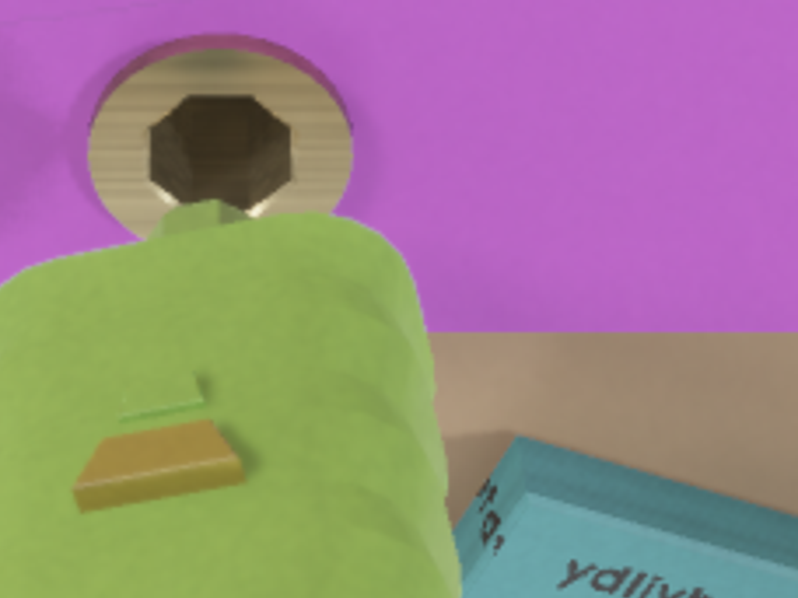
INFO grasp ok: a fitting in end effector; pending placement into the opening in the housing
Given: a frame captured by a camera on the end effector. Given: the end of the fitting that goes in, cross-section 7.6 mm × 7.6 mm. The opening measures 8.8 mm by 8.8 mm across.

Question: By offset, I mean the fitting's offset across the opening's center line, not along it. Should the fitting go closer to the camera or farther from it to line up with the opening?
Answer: Farther

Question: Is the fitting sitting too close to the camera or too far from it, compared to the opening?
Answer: Too close

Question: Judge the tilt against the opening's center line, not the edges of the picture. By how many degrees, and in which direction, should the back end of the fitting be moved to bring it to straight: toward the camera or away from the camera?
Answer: 3°, away from the camera

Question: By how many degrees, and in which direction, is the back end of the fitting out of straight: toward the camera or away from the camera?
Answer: 3°, toward the camera

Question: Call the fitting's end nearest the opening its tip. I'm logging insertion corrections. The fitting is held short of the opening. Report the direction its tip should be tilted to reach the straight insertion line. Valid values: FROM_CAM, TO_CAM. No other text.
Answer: TO_CAM

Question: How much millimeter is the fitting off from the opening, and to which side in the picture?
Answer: 0.7 mm to the left

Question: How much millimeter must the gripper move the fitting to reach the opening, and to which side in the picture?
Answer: 0.7 mm to the right

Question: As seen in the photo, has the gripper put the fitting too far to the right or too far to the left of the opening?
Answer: It has put it too far to the left.
